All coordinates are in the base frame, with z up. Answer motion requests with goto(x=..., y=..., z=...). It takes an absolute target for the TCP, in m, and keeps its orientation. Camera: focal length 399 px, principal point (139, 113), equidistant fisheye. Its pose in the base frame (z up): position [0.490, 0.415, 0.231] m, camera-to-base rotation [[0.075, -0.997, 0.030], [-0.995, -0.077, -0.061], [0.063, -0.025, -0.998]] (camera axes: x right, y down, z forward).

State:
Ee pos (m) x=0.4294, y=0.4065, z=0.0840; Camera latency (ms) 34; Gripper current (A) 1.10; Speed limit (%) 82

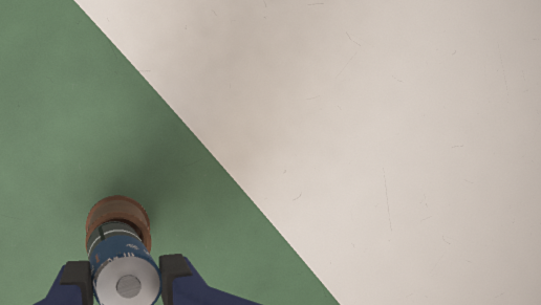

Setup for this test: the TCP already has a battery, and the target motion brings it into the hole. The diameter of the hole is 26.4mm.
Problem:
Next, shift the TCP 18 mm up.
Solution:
goto(x=0.4294, y=0.4065, z=0.1020)
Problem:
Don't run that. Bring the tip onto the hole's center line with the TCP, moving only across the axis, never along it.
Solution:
goto(x=0.4285, y=0.4041, z=0.0840)
